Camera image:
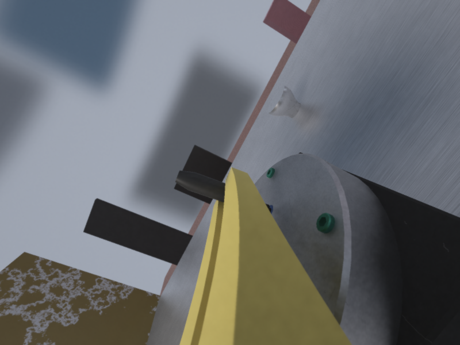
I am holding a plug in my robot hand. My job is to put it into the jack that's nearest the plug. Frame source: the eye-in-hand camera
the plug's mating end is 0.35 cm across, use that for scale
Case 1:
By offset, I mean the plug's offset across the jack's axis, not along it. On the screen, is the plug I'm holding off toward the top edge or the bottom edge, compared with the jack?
top

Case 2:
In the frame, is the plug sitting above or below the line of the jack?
Above

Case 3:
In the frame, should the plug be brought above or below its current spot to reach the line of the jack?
Below

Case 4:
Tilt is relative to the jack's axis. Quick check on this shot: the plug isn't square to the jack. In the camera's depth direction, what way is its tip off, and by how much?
Toward the camera, 3°

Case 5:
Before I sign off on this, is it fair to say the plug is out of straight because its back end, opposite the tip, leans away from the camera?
Yes

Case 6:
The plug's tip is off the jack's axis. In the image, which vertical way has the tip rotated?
Up

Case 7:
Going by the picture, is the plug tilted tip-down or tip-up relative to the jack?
tip-up

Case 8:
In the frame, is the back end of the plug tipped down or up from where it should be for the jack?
down

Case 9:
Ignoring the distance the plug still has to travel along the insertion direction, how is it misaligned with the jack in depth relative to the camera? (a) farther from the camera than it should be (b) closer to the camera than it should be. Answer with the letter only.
b
